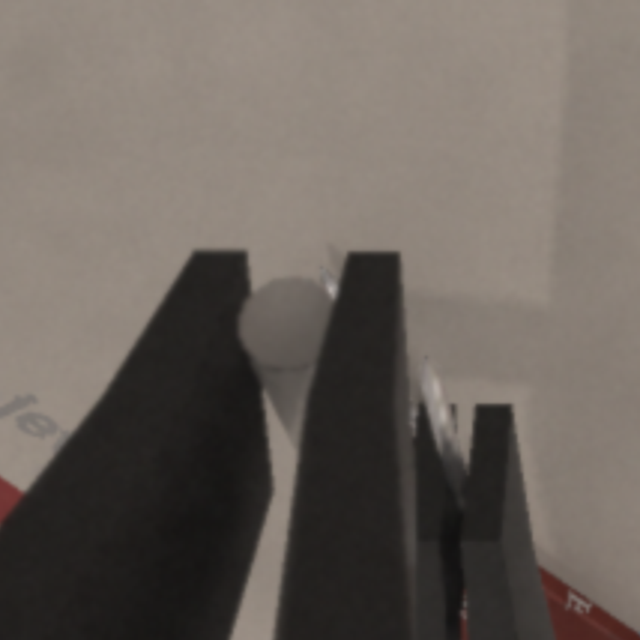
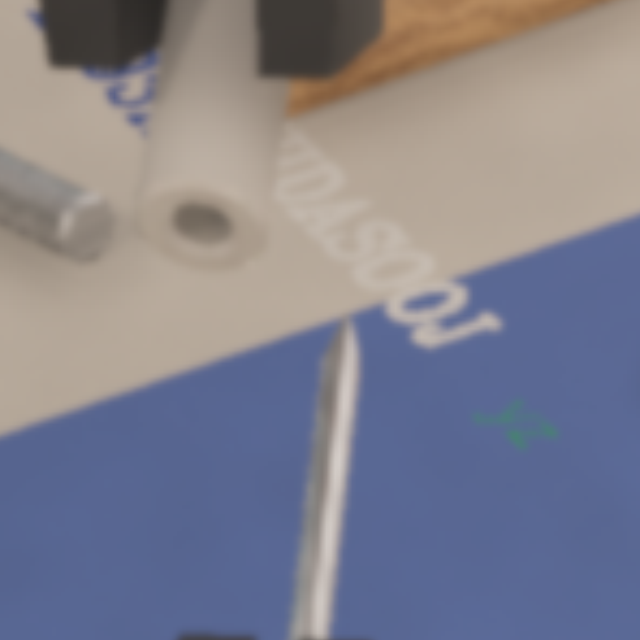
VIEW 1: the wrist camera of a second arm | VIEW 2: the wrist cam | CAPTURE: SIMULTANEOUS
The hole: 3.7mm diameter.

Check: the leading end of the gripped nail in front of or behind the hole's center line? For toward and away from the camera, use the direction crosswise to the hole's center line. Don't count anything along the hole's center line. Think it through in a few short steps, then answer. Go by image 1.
Image 1: leading end at x=426, y=358, hole at x=333, y=427
Image 2: leading end at x=347, y=315, hole at x=200, y=230
Let g be the gap along the axis, d the offset away from image 1's camera, and s the offset to the right in image 1
s ≈ 9.9 mm
In image 1 it looks -2.7 mm out along the axis: 0.37 g - 0.93 d + 0.07 s = -2.7
In image 2 it looks 3.1 mm out along the axis: 0.77 g + 0.64 d + 0.06 s = 3.1
Solving: g = 0.2 mm, d = 3.7 mm
Final answer: behind
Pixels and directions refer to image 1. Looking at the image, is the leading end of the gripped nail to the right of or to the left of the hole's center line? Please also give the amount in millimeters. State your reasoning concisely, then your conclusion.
Leading end at x=426, y=358, hole at x=333, y=427
Gap along the axis ≈ 0.2 mm
Pushed straight in, it lands at x=425, y=357
Its miss has a component of 109.7 px to the right
Scale that way ≈ 11.11 px/mm
Offset = 109.7 / 11.11 = 9.9 mm
Final answer: 9.9 mm right
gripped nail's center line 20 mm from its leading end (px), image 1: x=445, y=432
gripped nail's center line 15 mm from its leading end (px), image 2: x=323, y=514
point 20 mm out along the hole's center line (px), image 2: x=159, y=506
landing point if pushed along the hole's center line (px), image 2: x=347, y=313
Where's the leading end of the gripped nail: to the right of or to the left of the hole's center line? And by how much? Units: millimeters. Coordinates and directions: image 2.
9.3 mm right
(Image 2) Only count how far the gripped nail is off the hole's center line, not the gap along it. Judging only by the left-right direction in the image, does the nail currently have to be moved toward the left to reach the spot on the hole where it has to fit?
Yes
